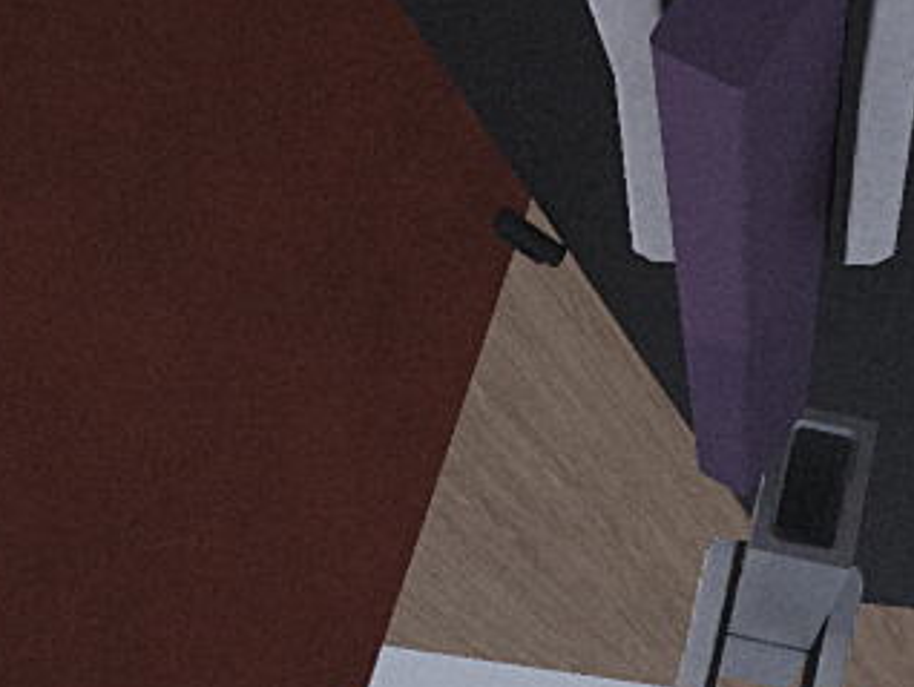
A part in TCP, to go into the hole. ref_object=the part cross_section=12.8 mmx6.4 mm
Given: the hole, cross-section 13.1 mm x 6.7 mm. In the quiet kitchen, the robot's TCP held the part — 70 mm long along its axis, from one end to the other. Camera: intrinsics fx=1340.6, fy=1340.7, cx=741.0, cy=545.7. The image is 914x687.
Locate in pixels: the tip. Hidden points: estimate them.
(752, 435)
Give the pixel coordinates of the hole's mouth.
(815, 484)
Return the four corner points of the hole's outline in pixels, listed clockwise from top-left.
(796, 422), (856, 435), (834, 547), (773, 533)
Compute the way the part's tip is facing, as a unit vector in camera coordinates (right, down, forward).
[0.01, 0.28, 0.96]
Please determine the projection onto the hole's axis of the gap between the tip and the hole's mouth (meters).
0.0031
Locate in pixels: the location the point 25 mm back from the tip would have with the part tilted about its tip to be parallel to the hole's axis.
(776, 324)
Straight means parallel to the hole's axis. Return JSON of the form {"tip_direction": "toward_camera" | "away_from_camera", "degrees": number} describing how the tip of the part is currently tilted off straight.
{"tip_direction": "away_from_camera", "degrees": 3}
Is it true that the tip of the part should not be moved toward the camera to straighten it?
No
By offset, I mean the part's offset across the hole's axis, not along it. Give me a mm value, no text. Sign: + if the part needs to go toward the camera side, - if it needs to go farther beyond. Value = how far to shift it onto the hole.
2.1
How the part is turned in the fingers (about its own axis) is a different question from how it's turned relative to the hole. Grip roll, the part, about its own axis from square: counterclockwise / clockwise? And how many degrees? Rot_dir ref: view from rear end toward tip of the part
30° clockwise
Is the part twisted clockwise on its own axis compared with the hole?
Yes
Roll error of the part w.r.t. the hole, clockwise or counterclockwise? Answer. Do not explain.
Clockwise
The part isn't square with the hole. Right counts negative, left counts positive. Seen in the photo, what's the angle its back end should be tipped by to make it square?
-4°
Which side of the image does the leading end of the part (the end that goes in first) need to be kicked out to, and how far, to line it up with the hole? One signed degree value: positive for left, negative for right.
4°
